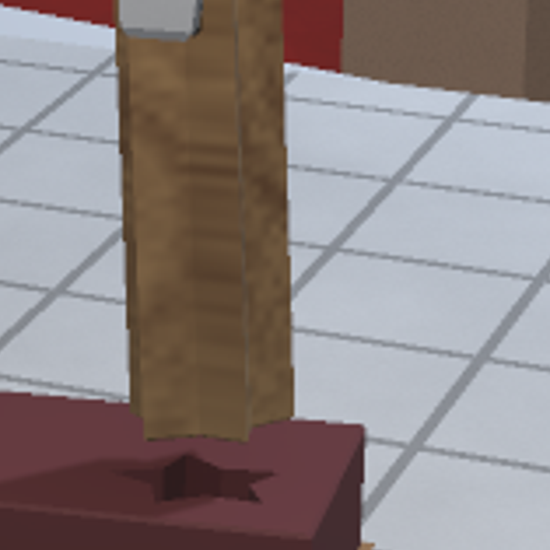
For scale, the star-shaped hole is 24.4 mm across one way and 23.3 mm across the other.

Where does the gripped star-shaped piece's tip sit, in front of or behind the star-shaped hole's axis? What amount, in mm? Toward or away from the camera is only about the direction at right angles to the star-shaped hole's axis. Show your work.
Tip at (207, 424), star-shaped hole at (198, 480)
Gap along the axis ≈ 6.2 mm
Pushed straight in, it lands at (206, 466)
Its miss has a component of 14.0 px away from the viewer
Scale that way ≈ 2.09 px/mm
Offset = 14.0 / 2.09 = 6.7 mm
Answer: 6.7 mm behind
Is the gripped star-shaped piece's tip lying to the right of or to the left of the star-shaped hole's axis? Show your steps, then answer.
Tip at (207, 424), star-shaped hole at (198, 480)
Gap along the axis ≈ 6.2 mm
Pushed straight in, it lands at (206, 466)
Its miss has a component of 7.0 px to the right
Scale that way ≈ 7.15 px/mm
Offset = 7.0 / 7.15 = 1.0 mm
Answer: right
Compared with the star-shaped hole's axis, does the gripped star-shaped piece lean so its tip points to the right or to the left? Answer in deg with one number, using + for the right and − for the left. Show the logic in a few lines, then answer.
Tip at (207, 424)
50 mm back along its center line: (195, 76)
If it were straight, that would be at (221, 77)
The difference has a component of 26.7 px to the left
At about 7.26 px/mm, that's 26.7 / 7.26 = 3.7 mm
Its rear end leans asin(3.7 / 50) = 4° that way, so its tip points to the right
Answer: 4
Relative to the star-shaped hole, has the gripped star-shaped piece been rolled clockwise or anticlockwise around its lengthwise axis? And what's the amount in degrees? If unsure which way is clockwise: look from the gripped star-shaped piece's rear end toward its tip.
18° clockwise
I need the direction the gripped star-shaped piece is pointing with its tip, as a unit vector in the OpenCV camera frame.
[0.06, 0.98, 0.17]
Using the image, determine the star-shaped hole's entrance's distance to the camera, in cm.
49.3 cm
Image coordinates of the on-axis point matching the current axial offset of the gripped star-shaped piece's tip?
(200, 437)
